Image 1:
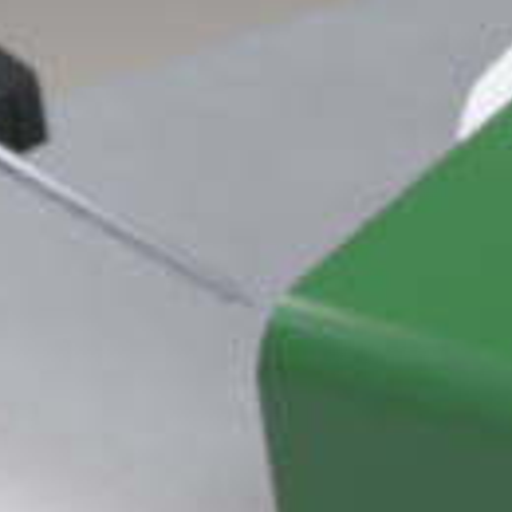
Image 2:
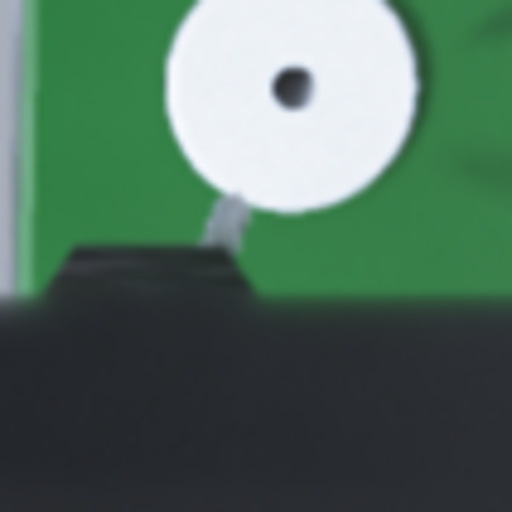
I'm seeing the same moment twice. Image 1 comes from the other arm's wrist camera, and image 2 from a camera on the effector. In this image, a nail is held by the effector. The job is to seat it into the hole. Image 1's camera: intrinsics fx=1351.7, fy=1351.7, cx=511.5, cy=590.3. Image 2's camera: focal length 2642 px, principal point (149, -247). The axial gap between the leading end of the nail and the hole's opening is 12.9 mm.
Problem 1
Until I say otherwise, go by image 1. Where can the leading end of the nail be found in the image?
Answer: (252, 305)

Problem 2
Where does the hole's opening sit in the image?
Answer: (353, 411)

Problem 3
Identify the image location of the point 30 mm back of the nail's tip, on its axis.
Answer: (8, 162)

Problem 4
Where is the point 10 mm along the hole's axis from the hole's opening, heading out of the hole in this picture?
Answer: (259, 383)

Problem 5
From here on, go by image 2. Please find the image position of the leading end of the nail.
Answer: (239, 193)

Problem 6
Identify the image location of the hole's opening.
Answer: (294, 88)

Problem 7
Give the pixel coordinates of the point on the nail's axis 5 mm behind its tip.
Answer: (229, 219)

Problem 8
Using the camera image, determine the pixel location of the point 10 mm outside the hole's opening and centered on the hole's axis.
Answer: (313, 118)

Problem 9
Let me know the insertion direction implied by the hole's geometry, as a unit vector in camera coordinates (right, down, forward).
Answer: [-0.07, -0.07, 1.00]

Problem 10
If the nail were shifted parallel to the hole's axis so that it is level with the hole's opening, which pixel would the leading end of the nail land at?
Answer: (220, 149)

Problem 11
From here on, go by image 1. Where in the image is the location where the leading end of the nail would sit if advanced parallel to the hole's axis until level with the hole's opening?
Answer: (373, 339)

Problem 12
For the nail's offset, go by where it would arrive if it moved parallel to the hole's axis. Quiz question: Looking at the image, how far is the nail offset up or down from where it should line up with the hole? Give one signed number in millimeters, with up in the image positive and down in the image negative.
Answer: +6.6 mm

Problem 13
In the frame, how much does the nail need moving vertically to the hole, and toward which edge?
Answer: 6.6 mm, toward the bottom edge

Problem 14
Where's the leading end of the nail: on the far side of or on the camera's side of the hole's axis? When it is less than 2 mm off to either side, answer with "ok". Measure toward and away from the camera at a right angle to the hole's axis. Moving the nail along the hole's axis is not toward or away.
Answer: ok

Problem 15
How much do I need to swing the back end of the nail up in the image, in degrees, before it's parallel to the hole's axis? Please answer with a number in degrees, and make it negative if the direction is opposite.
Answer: -13.2

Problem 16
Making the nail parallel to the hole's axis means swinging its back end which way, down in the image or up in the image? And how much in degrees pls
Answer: Down, 13.2°

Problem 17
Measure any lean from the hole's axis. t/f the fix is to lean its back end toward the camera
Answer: false

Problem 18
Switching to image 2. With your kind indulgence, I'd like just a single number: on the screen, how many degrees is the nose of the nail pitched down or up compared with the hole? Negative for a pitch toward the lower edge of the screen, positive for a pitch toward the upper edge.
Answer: +5.2°
